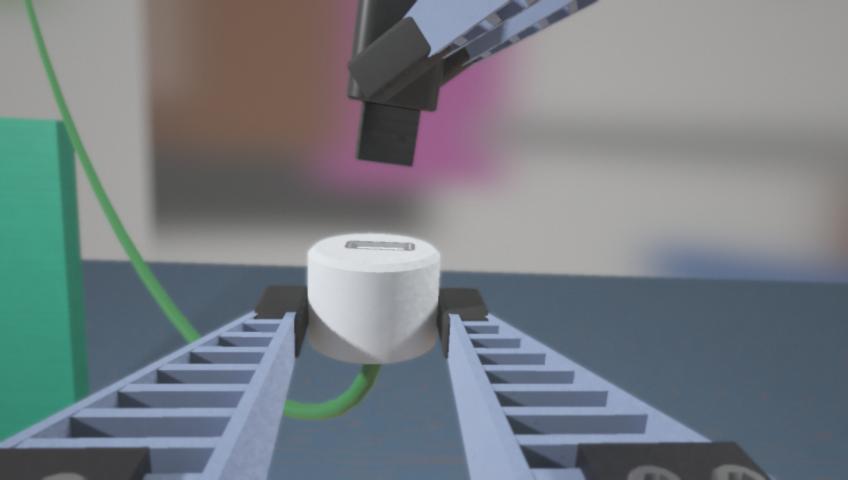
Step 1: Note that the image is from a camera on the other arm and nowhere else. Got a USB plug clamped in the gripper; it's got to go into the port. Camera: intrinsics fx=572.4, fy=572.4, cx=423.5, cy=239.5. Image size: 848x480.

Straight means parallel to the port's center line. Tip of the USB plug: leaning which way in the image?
Left
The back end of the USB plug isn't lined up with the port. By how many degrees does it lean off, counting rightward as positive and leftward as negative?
+6°
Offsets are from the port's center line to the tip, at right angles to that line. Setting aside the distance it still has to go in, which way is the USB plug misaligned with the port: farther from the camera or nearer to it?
Farther
